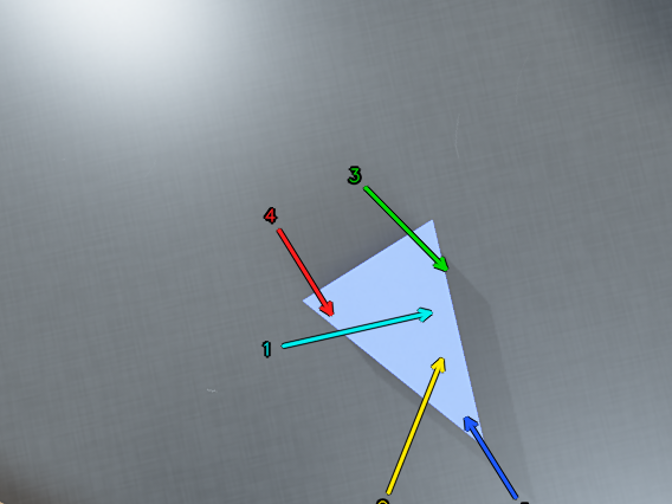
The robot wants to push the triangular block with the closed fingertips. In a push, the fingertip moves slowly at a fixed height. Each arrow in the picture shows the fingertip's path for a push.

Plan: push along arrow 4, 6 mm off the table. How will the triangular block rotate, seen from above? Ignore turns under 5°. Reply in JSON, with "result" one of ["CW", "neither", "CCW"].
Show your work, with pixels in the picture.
The push goes from (279, 230) to (330, 313).
In the picture, it goes mostly down.
The center of mass is at (403, 317).
The push's line passes left of the center of mass.
Pushing down, left of the center of mass, turns it counterclockwise.
Answer: {"result": "CCW"}
